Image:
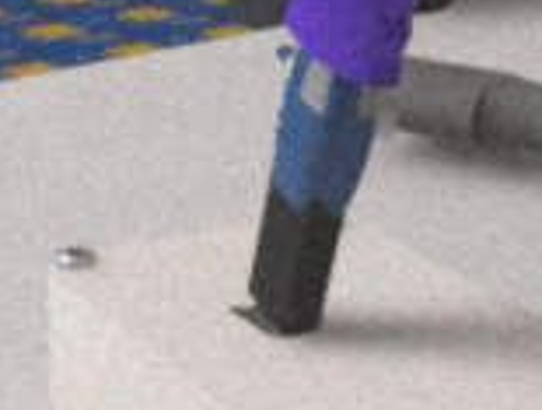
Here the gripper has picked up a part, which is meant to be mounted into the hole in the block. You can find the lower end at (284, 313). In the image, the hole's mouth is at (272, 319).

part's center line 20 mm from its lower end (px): (312, 185)
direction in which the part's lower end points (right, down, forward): [-0.15, 0.85, 0.50]
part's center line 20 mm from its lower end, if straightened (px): (288, 173)
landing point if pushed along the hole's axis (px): (283, 326)
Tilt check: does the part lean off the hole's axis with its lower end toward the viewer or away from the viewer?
away
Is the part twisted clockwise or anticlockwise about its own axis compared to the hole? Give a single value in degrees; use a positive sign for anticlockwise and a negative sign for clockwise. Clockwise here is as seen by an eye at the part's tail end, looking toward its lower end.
-5.5
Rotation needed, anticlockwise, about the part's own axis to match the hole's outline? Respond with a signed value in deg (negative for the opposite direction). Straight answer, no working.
5.5
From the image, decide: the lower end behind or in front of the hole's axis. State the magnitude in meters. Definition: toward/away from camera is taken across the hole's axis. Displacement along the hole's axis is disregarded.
0.0026 m in front
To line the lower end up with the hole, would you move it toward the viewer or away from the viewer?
away
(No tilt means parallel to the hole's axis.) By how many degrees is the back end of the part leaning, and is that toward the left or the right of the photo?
9.1°, toward the right.
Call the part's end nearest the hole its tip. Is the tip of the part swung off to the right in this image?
No.
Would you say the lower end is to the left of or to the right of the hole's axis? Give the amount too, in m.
0.0016 m right
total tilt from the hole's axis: 13.3°
